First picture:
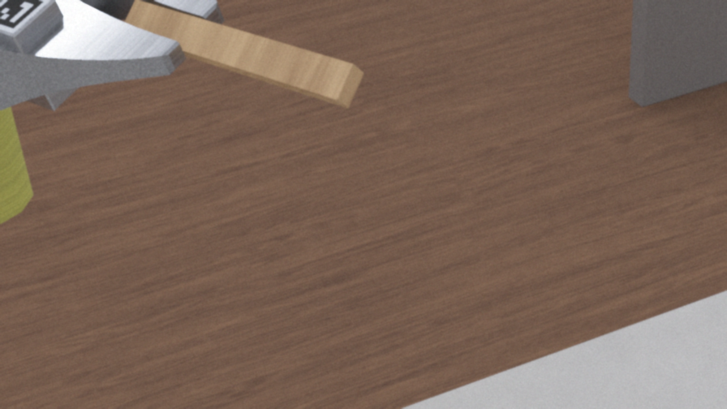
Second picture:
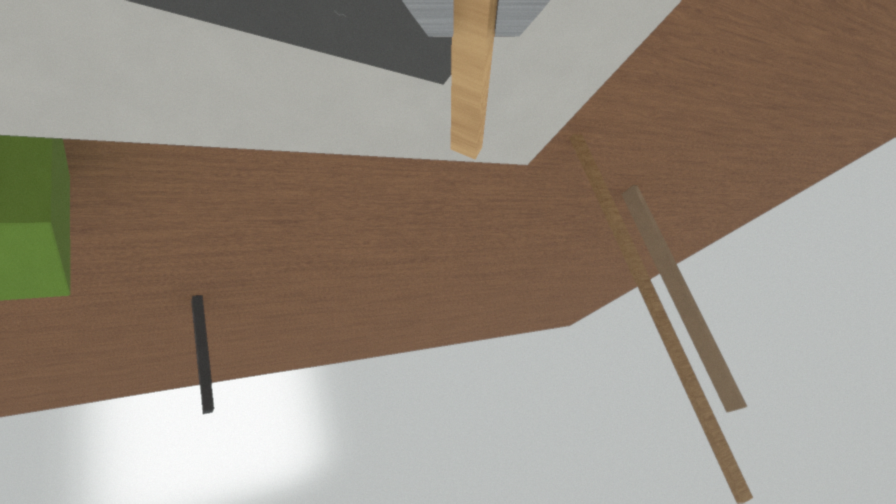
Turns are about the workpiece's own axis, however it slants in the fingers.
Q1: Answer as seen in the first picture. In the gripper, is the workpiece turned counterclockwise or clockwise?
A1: counterclockwise
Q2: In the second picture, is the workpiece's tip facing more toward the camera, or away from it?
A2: away
